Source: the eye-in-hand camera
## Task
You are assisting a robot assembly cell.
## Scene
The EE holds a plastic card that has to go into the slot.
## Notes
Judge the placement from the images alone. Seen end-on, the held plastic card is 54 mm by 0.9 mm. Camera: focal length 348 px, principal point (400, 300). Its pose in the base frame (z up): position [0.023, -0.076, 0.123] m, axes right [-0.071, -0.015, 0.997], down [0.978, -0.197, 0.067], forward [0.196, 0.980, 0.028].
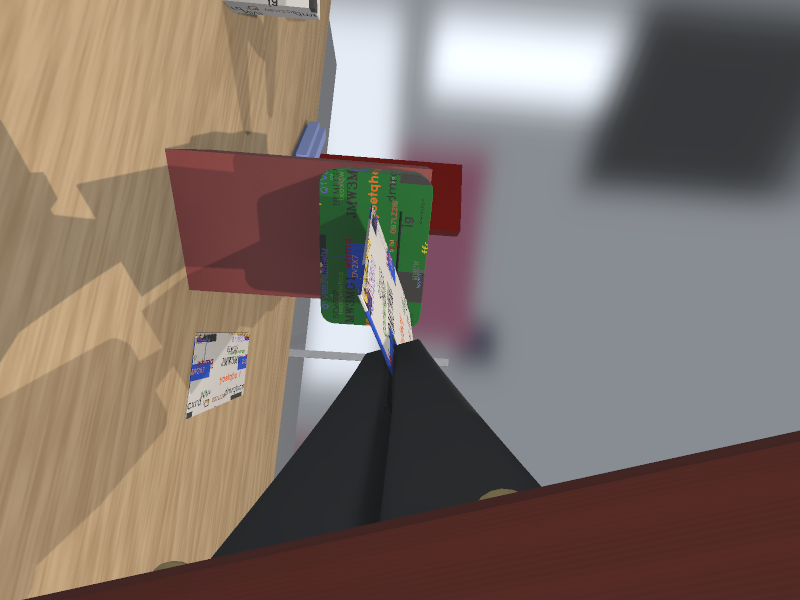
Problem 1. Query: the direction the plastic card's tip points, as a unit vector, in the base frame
[-0.28, 0.96, -0.05]
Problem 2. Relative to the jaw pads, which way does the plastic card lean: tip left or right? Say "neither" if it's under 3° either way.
neither
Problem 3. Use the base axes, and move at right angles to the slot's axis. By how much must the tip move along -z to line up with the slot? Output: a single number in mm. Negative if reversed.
-3
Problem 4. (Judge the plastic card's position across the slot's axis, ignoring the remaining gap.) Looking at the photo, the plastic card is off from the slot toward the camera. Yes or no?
Yes
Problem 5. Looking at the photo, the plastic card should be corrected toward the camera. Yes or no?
No
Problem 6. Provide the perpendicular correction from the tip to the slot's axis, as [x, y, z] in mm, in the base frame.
[5.1, 1.0, 3.1]
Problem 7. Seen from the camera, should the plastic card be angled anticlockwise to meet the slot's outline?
No
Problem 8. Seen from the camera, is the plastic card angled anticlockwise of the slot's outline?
Yes
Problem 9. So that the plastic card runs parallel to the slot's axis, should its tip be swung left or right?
right
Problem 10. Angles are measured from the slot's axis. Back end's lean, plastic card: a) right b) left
a
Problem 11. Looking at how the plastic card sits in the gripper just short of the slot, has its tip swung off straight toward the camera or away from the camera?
Its tip has swung 5° toward the camera.
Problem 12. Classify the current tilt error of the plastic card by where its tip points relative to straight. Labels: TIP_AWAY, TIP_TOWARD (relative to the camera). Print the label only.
TIP_TOWARD
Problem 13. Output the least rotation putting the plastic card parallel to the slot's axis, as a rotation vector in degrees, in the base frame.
[3, 1, -5]
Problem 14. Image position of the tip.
(391, 259)
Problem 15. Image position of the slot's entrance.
(397, 267)
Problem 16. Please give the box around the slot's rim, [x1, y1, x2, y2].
[392, 213, 402, 315]
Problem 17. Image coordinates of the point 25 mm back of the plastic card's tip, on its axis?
(392, 282)
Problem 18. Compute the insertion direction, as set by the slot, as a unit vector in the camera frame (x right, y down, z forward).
[0.00, -0.39, 0.92]
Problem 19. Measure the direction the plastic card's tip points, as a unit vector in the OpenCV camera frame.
[-0.04, -0.47, 0.88]
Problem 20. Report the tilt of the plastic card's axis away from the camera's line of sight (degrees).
22
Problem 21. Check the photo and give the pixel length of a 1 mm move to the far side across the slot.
2.0
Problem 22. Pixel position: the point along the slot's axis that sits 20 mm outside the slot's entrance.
(396, 281)
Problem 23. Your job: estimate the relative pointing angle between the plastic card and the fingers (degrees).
6
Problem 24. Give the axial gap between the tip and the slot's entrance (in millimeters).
5
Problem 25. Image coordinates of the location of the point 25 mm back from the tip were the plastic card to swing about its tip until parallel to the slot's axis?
(389, 277)
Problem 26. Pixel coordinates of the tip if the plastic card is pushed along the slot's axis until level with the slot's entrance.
(391, 257)
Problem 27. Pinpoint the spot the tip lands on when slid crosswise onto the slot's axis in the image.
(396, 270)
